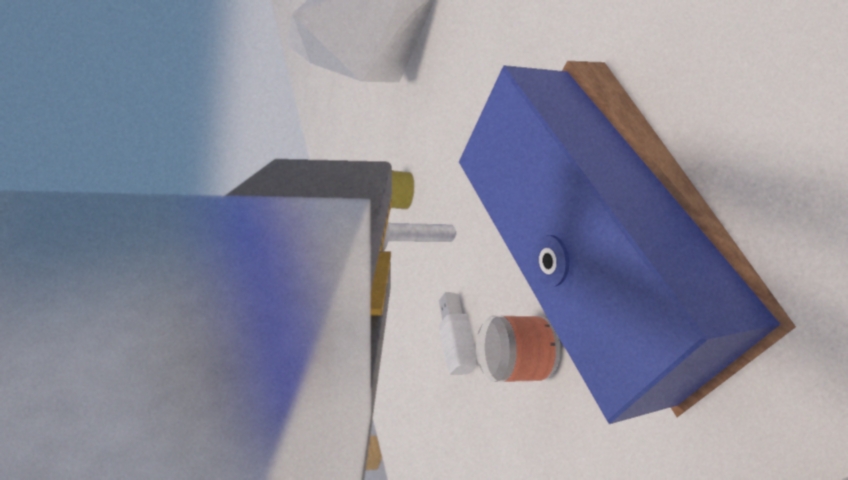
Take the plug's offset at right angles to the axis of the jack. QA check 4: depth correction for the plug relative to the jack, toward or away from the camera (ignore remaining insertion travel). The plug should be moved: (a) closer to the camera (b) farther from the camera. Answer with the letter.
b
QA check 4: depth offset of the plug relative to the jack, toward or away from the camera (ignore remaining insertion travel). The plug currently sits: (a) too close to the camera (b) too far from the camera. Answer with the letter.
a
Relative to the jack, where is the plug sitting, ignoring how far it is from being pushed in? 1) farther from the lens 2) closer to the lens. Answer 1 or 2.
2
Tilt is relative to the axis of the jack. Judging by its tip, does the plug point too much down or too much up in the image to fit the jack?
down
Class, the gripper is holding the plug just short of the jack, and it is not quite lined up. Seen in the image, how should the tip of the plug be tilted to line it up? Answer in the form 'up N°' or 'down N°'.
up 4°
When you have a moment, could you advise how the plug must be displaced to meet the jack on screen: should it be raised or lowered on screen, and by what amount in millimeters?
Lowered, 8.4 mm
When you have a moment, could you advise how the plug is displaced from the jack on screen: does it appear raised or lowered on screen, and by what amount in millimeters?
Raised, 8.4 mm
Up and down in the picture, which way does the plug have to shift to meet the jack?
Down
